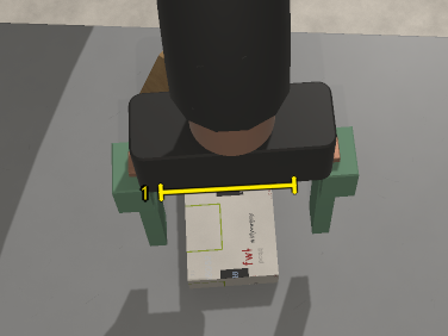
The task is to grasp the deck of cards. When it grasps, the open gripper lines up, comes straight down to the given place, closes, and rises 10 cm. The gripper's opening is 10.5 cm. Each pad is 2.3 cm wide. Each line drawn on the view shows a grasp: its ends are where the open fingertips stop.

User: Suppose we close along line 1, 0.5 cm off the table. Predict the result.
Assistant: It's held firmly, and lifts cleanly.
